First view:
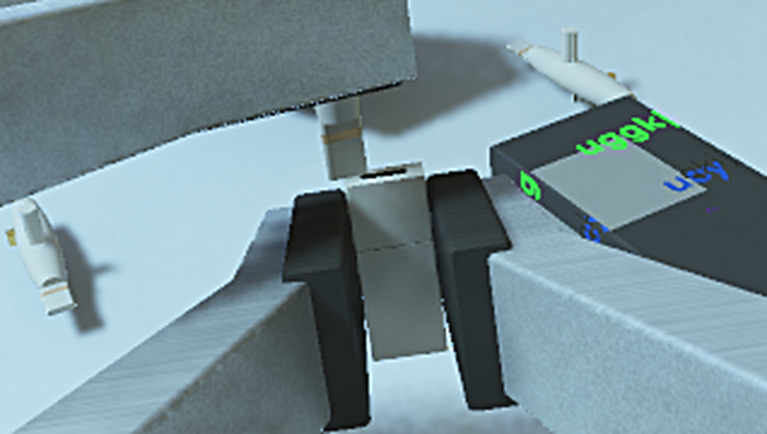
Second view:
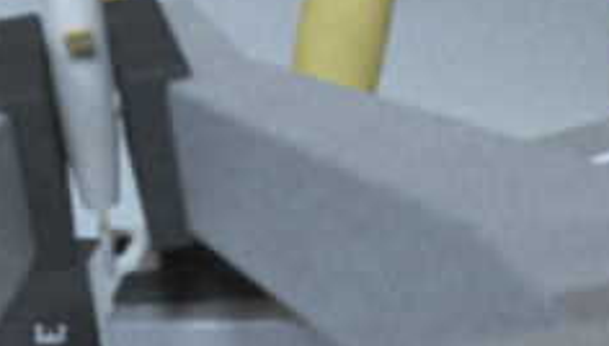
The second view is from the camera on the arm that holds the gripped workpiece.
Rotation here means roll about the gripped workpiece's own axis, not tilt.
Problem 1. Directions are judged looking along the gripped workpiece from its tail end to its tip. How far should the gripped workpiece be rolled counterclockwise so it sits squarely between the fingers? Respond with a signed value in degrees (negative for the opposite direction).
0
